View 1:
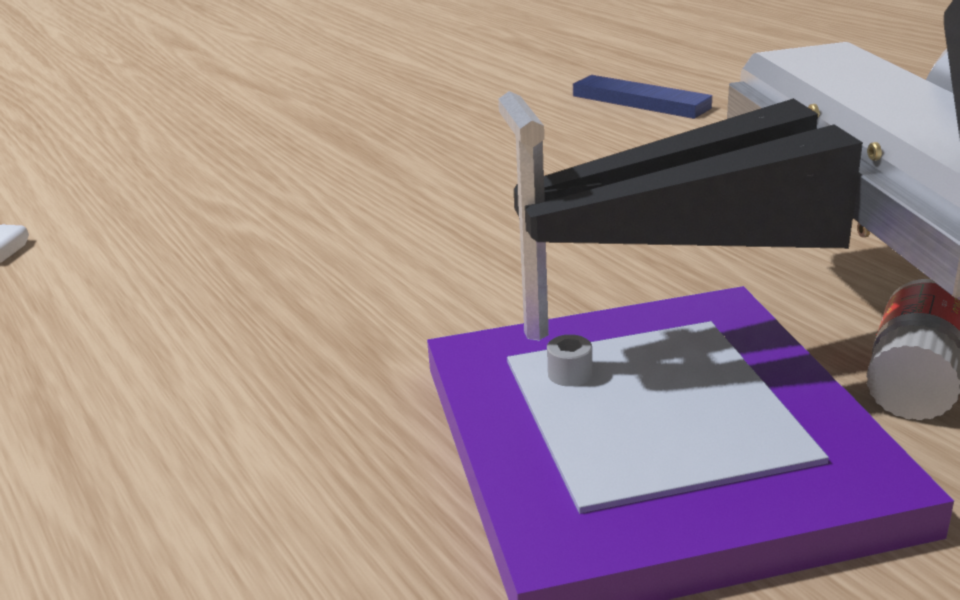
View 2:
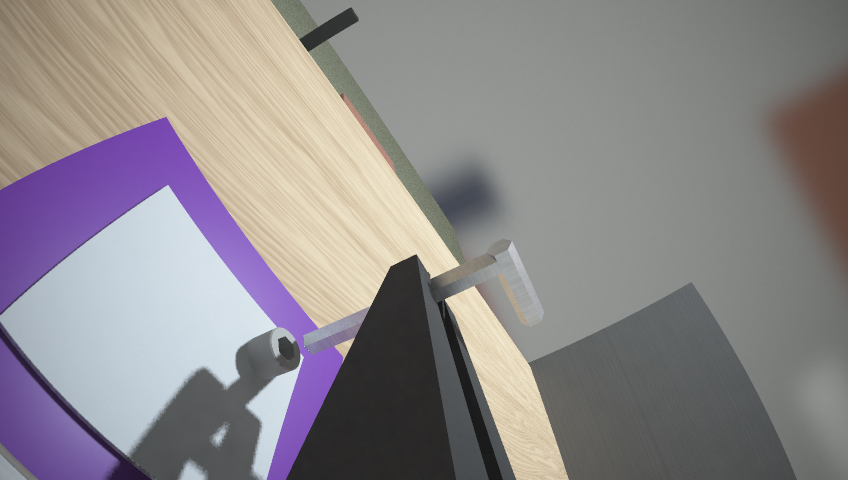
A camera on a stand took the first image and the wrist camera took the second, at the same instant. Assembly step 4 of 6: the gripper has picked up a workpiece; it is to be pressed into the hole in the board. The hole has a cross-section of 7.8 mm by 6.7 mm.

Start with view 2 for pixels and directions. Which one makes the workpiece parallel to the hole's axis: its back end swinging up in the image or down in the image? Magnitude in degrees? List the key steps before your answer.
Tip at (309, 344)
50 mm back along its center line: (457, 279)
If it were straight, that would be at (457, 279)
The difference has a component of 0.0 px up in the image
At about 3.74 px/mm, that's 0.0 / 3.74 = 0.0 mm
Its back end leans asin(0.0 / 50) = 0° that way
Answer: 0°
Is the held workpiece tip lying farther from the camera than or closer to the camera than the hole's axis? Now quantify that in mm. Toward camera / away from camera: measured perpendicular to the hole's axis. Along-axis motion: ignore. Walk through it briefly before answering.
View 2: tip at (309, 344), hole at (286, 348)
View 1: tip at (536, 334), hole at (569, 345)
Let g be the gap along the axis, d the offset away from view 2's camera, and s the offset downward in view 2
s ≈ 1.5 mm
In view 2 it looks 7.2 mm out along the axis: 0.8 g + 0.6 d = 7.2
In view 1 it looks -9.6 mm across the axis (right is positive): -0.97 d + 0.25 s = -9.6
Solving: g = 1.3 mm, d = 10.3 mm
Answer: Farther, 10.3 mm
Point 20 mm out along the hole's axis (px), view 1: (568, 285)
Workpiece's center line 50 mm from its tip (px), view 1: (530, 177)
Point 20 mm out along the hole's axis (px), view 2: (341, 324)
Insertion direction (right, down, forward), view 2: [-0.88, 0.43, 0.20]
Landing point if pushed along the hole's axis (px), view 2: (306, 345)
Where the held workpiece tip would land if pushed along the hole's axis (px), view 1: (536, 338)
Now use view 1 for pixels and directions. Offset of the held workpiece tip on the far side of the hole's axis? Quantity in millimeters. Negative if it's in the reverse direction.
4.2
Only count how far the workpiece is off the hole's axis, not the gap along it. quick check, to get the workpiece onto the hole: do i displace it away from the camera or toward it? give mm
toward the camera, 4.2 mm
